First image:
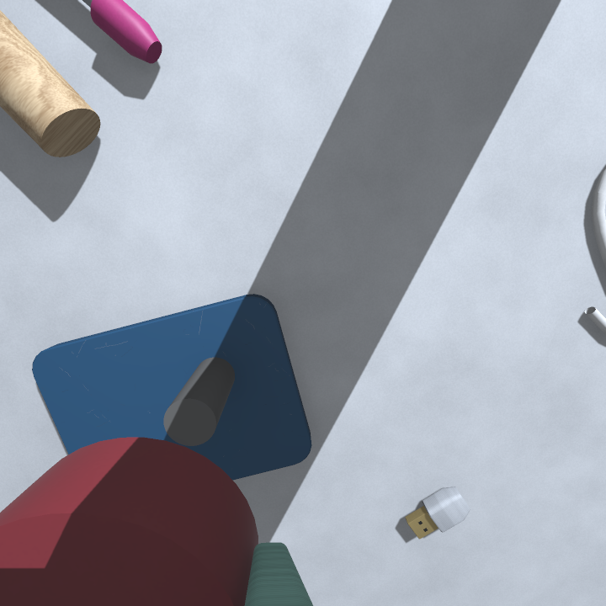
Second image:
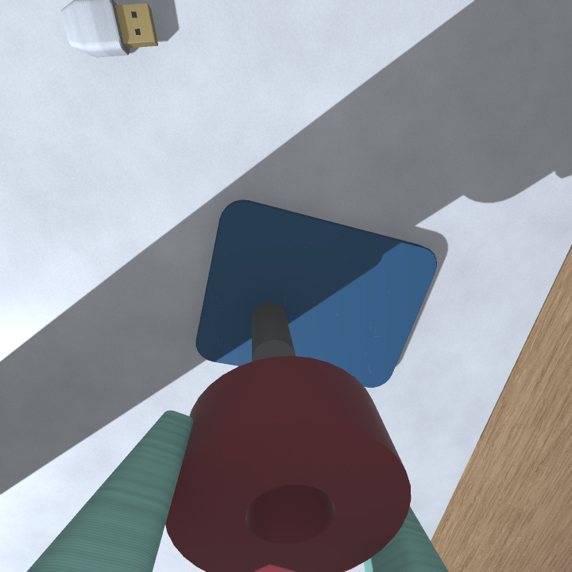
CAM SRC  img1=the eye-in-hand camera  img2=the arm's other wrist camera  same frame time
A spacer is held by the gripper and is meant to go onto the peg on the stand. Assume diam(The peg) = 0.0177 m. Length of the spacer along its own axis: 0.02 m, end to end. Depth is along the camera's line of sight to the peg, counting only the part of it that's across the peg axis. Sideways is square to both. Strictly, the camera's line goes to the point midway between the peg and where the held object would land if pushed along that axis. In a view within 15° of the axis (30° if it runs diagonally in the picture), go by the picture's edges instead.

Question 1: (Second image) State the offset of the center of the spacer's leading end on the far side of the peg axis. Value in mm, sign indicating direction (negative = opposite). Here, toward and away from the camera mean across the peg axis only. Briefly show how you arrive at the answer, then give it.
The second image: leading end at [283, 435], peg at [273, 359]
The first image: leading end at [140, 545], peg at [190, 422]
Let g be the gap along the axis, d the offset away from the second image's camera, and s the offset to the right in the second image
s ≈ 0.3 mm
In the second image it looks 19.8 mm out along the axis: 0.54 g + 0.84 d = 19.8
In the first image it looks 25.7 mm out along the axis: 0.57 g - 0.37 d + 0.74 s = 25.7
Solving: g = 42.3 mm, d = -3.6 mm
Answer: -3.6

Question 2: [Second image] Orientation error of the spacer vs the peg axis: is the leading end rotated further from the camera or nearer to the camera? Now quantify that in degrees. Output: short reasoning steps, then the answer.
If it were straight, the spacer would be seen about 45° from end-on
It's seen about 48° from end-on
Its back end leans 48 - 45 = 3° further from the camera, so its leading end points nearer to the camera
Answer: nearer, 3°

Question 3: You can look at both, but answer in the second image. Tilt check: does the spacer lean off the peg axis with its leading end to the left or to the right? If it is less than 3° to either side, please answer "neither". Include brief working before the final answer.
Leading end at [283, 435]
20 mm back along its center line: [290, 514]
If it were straight, that would be at [293, 511]
The difference has a component of 2.8 px to the left
At about 4.86 px/mm, that's 2.8 / 4.86 = 0.6 mm
Its back end leans asin(0.6 / 20) = 2° that way, so its leading end points to the right
Answer: neither
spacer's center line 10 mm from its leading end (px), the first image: [116, 593]
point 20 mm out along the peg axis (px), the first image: [168, 462]
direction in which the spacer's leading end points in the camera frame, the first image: [-0.03, -0.14, 0.99]
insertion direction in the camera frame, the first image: [-0.03, -0.19, 0.98]
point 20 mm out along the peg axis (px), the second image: [277, 392]
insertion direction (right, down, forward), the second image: [-0.10, -0.32, 0.94]
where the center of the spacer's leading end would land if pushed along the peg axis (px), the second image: [273, 351]
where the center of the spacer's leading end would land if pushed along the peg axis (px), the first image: [196, 431]

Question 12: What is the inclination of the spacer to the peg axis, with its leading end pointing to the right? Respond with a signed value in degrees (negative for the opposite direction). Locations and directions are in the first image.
1
